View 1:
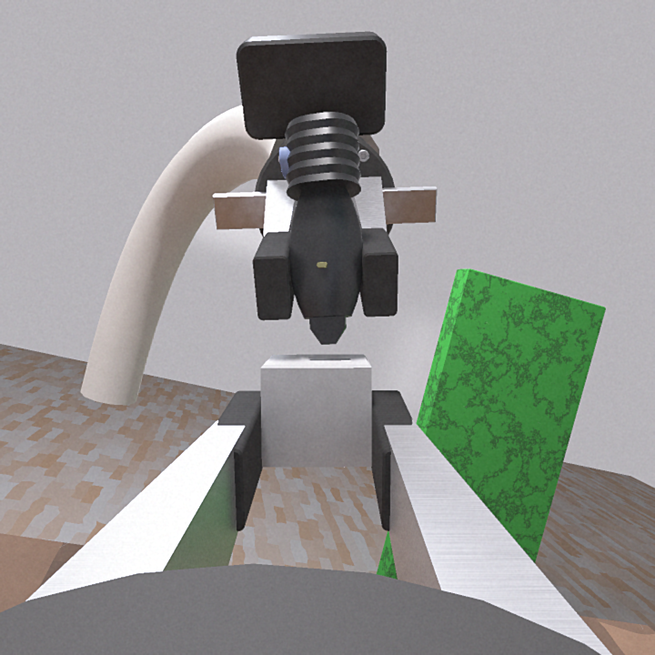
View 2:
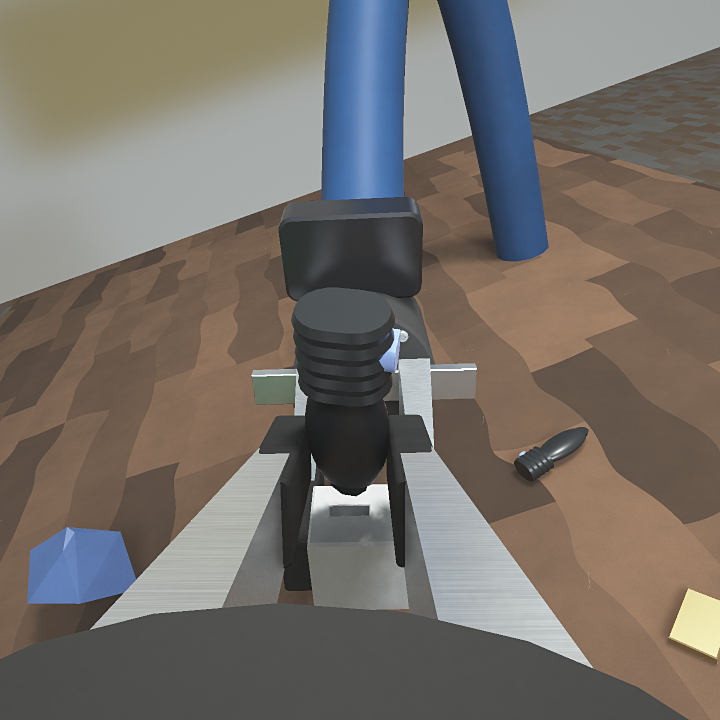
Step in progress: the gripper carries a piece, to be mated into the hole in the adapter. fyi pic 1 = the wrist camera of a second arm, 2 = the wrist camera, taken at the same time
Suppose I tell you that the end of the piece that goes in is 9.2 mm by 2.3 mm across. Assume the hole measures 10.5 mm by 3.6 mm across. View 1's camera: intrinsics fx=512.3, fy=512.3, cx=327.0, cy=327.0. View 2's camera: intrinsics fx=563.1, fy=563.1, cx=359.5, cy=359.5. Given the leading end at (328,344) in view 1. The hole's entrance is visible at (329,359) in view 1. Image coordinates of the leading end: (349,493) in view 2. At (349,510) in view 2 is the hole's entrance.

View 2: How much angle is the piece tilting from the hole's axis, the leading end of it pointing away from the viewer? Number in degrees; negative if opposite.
11.0
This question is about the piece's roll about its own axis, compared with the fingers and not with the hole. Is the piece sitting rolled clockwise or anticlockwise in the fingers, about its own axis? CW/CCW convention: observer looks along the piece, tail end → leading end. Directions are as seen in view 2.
Clockwise
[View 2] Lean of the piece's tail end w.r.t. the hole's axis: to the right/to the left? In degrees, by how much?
Right, 0.9°
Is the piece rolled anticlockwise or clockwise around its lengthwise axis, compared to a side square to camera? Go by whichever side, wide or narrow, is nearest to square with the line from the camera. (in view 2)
Clockwise
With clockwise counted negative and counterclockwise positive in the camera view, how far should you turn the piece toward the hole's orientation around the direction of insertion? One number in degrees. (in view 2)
+10.5°
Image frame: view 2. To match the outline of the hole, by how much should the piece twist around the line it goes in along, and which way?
Anticlockwise, 10.5°.
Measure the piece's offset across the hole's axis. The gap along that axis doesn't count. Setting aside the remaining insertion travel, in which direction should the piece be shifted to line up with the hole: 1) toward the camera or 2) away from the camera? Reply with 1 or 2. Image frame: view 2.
1
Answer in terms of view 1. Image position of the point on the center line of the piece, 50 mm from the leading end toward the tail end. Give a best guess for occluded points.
(322,158)
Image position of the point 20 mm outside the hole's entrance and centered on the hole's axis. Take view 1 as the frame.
(329,282)
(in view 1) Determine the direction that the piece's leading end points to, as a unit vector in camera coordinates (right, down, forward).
[0.03, 0.99, -0.12]
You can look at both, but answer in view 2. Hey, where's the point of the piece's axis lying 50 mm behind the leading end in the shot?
(344,345)
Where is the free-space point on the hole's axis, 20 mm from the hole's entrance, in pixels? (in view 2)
(345,450)
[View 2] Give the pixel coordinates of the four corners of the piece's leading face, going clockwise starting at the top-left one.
(342,491), (357,493), (356,496), (342,494)
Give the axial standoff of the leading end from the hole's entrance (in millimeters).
4.1 mm
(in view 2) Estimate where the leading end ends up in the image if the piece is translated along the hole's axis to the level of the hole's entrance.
(350,505)
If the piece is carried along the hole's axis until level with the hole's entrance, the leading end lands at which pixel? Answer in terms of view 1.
(328,360)
